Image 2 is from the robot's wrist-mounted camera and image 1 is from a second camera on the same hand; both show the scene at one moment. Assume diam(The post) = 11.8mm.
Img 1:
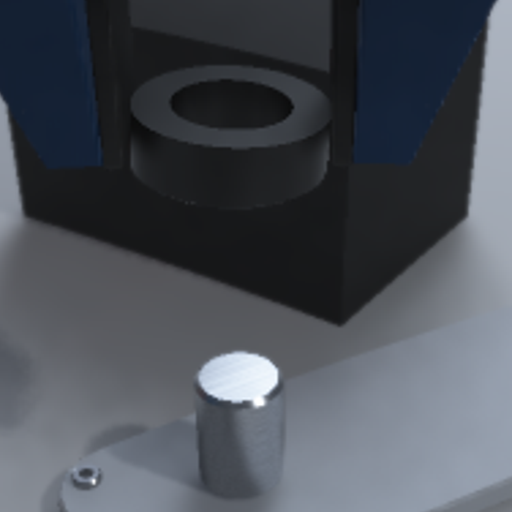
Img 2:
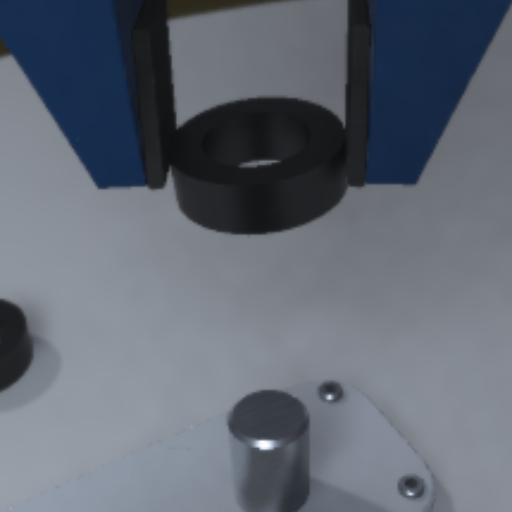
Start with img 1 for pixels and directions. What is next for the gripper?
Swing the held part's upper end 4° left, pivoting on its bottom. Move the held part 0.0058 m away from the camera. Then push it straight on.
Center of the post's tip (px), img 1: (238, 376)
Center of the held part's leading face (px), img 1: (228, 162)
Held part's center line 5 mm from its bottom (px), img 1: (230, 122)
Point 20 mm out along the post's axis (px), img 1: (234, 248)
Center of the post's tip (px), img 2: (268, 414)
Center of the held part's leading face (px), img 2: (262, 187)
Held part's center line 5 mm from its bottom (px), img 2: (257, 153)
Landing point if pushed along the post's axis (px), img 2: (269, 387)
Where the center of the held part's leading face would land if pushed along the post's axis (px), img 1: (236, 404)

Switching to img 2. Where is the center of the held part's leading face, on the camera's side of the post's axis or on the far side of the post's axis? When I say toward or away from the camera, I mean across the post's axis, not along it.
Far side
